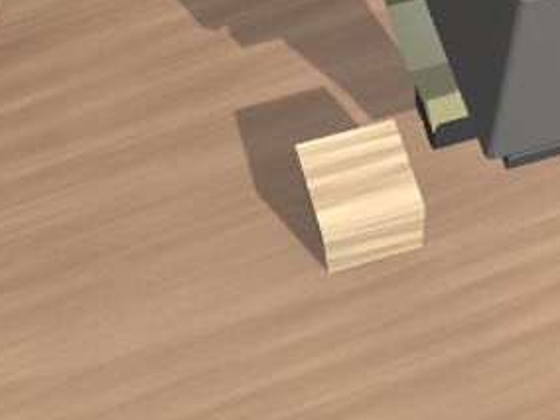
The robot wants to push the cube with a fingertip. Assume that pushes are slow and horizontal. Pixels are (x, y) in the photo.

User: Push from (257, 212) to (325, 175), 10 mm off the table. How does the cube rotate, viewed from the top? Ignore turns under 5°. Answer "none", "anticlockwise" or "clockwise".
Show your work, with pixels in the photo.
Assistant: In the photo, it goes mostly right.
The center of mass is at (360, 197). Projected to the push's height, it's at (360, 204).
The push's line passes above the center of mass.
Pushing right, above the center of mass, turns it clockwise.
Answer: clockwise
